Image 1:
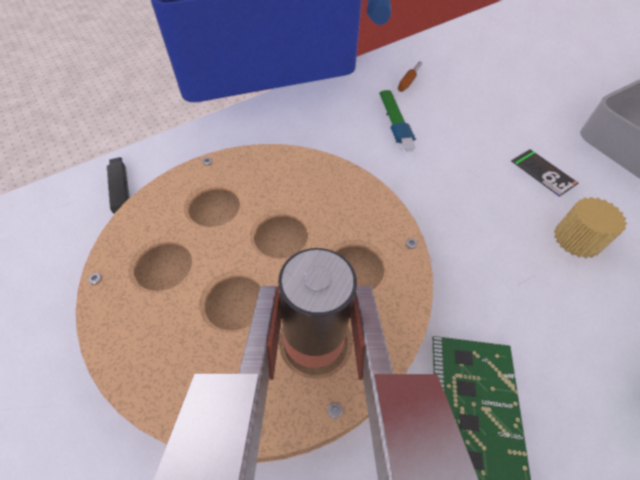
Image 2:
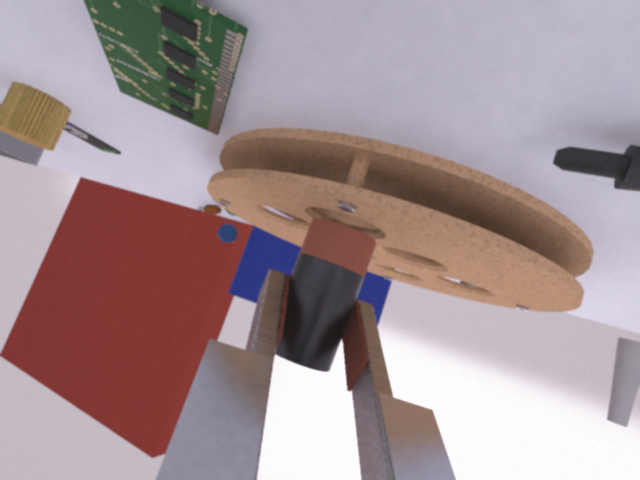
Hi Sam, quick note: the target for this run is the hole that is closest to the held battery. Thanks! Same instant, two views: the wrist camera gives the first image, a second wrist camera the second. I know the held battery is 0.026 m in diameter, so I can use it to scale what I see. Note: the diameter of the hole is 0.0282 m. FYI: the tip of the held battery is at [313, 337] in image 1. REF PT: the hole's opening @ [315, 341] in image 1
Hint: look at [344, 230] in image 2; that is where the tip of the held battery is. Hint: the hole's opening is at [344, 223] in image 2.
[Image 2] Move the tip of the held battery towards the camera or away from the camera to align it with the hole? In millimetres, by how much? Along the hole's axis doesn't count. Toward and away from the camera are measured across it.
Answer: towards, 0.7 mm

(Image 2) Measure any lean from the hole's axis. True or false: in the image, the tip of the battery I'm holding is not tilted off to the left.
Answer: True

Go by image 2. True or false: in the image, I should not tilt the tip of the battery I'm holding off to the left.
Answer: False
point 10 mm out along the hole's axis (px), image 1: [315, 332]
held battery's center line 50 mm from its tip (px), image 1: [317, 279]
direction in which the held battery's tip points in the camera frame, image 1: [-0.03, 0.59, 0.81]
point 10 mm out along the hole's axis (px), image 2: [336, 248]
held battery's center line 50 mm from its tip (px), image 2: [296, 358]
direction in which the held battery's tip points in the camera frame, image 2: [0.36, -0.93, 0.13]
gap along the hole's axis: 2.5 mm
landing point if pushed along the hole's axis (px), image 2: [346, 224]
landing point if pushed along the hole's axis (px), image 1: [314, 340]
